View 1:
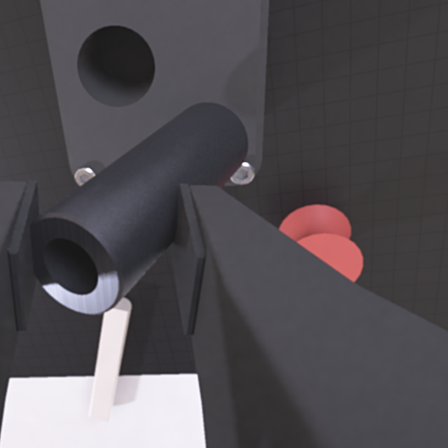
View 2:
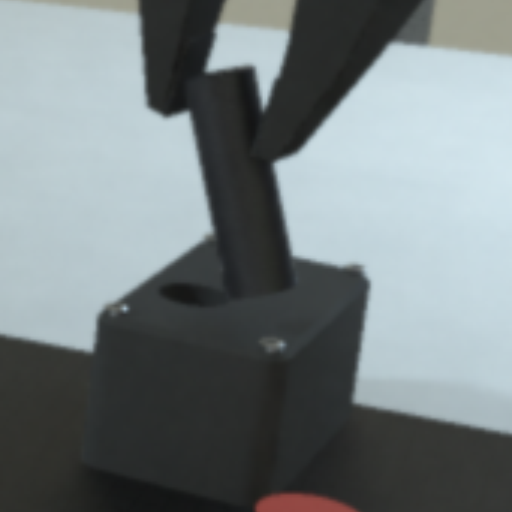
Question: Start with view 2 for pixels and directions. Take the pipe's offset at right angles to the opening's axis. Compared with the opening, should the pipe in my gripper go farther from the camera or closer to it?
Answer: It should go farther from the camera.
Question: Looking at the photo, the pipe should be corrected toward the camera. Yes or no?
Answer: No
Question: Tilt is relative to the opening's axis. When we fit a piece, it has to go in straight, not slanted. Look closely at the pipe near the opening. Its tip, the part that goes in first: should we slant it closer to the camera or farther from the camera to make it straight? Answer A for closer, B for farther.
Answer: B
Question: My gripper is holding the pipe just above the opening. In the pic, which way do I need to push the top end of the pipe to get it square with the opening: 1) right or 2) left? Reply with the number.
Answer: 1
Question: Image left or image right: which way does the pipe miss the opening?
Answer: Image right
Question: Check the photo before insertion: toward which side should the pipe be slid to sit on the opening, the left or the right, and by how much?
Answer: The left, 18.9 mm
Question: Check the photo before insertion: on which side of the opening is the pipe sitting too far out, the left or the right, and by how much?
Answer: The right, 18.9 mm
